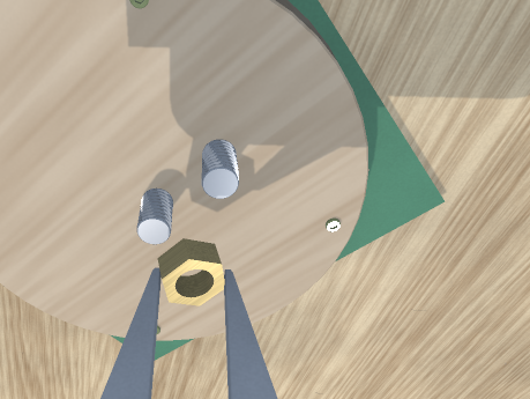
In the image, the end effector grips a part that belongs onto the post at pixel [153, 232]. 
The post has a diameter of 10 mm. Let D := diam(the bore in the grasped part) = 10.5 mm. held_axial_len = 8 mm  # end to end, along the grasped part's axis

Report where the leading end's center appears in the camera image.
[188, 262]
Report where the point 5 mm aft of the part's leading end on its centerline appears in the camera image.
[192, 274]
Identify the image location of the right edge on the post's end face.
[170, 233]
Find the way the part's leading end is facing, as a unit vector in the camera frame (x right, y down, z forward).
[-0.18, -0.68, 0.71]
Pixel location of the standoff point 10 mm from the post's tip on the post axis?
[150, 255]
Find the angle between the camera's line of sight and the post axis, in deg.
39 degrees
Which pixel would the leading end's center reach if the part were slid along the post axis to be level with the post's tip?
[189, 244]
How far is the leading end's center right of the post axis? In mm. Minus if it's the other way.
10.5
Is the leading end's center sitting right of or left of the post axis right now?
Right
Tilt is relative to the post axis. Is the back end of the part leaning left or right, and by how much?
Right, 12°
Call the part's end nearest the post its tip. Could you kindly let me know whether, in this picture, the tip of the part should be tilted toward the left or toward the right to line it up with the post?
The tip should be tilted toward the right.
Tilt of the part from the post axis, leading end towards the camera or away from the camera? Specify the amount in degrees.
0 degrees
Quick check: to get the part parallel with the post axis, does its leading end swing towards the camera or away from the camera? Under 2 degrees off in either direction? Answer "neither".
neither
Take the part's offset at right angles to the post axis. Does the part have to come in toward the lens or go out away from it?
in
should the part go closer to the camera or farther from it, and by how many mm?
closer to the camera, 3.5 mm
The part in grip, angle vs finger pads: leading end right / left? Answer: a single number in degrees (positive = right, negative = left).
-12
